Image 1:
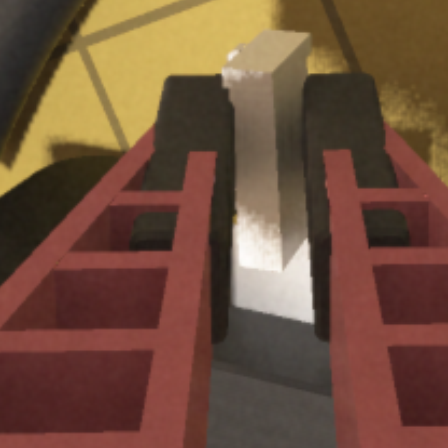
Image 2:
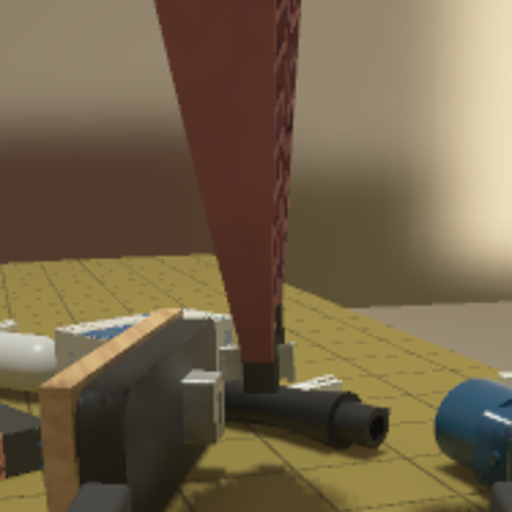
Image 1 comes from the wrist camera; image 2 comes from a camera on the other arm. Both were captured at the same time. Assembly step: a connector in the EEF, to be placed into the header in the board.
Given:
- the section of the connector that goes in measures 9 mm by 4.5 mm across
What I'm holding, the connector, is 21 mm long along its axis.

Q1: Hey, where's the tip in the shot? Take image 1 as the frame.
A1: x=278, y=248
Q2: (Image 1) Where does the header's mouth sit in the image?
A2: x=322, y=198
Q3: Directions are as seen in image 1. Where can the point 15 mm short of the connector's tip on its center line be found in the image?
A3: x=270, y=110
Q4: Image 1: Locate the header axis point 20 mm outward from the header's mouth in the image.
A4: x=323, y=23
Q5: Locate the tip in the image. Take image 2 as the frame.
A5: x=220, y=363
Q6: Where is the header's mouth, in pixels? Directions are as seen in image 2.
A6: x=220, y=407
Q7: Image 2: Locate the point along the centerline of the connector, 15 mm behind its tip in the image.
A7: x=272, y=361
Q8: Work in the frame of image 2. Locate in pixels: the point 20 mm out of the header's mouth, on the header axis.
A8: x=288, y=409
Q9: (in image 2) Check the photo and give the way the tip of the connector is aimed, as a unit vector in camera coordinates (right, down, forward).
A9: [-1.00, 0.03, 0.04]
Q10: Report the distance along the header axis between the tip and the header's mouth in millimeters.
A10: 0.4 mm
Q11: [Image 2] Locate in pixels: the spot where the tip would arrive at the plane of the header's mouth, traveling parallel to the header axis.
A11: x=218, y=363
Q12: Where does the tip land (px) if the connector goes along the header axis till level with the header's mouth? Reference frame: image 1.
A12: x=278, y=252
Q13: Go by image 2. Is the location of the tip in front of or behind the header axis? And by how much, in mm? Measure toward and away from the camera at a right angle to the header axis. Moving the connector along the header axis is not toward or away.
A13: 3.5 mm in front
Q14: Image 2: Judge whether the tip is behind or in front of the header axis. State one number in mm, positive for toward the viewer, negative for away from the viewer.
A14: +3.5
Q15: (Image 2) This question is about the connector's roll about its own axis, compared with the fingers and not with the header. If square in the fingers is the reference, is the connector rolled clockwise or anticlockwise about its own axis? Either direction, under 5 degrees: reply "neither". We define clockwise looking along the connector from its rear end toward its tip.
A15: clockwise
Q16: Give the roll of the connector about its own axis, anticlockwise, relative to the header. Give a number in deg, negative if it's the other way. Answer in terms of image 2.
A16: +2
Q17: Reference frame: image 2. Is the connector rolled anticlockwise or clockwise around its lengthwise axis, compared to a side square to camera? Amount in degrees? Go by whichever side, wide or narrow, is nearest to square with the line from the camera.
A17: Hard to tell from this view: probably between 15 degrees clockwise and 26 degrees anticlockwise. A closer look or another angle would help.
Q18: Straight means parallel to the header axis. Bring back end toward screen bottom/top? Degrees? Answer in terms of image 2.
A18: Toward screen bottom, 3°
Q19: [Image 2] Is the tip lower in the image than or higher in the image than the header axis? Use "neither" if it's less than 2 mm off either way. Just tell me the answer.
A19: higher
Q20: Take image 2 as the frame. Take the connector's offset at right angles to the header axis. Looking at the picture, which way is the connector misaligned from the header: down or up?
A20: Up
